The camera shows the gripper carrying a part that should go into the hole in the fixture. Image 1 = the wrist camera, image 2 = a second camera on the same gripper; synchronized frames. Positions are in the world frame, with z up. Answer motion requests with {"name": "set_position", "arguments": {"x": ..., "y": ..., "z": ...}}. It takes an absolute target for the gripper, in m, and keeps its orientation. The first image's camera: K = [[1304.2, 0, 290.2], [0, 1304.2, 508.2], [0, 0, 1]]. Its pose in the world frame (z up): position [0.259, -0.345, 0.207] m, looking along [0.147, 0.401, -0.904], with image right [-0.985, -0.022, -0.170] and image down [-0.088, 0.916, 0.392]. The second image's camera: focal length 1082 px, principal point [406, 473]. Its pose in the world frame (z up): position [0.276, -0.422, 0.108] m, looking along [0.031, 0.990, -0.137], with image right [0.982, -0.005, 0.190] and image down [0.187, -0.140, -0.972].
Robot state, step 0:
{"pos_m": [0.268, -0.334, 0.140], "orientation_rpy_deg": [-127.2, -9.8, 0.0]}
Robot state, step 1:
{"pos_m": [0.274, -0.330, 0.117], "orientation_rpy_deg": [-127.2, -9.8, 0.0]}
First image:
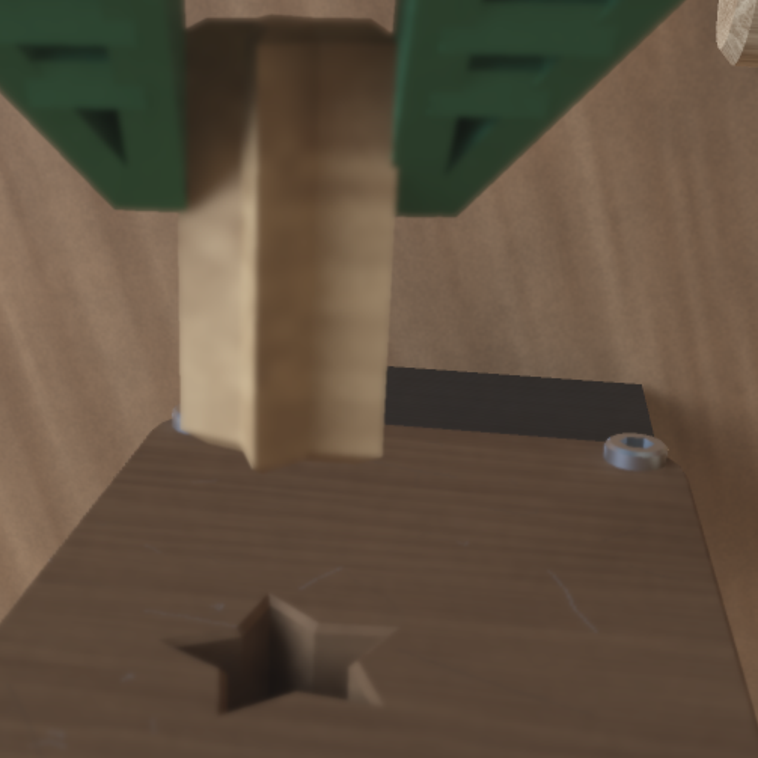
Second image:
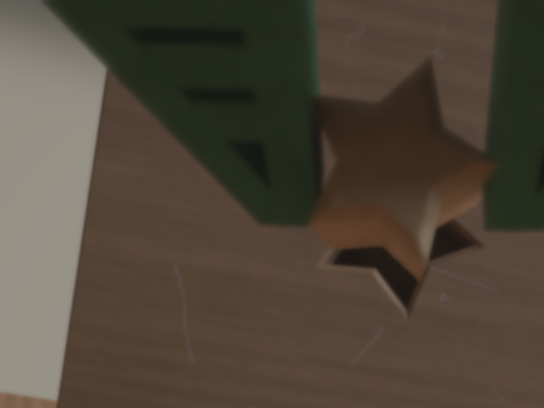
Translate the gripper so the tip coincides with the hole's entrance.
{"name": "set_position", "arguments": {"x": 0.274, "y": -0.312, "z": 0.116}}
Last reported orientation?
[-127.2, -9.8, 0.0]
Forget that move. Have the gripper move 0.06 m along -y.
{"name": "set_position", "arguments": {"x": 0.274, "y": -0.390, "z": 0.117}}
